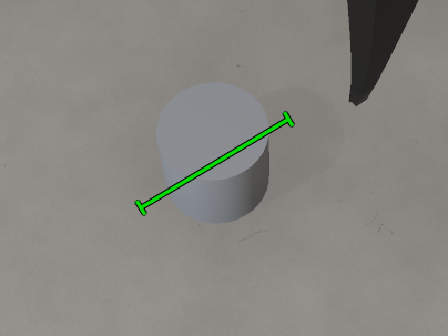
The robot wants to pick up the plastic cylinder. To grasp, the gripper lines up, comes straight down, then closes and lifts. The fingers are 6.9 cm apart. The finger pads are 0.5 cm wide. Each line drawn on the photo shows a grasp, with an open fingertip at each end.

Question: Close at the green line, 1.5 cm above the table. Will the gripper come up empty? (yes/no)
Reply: no
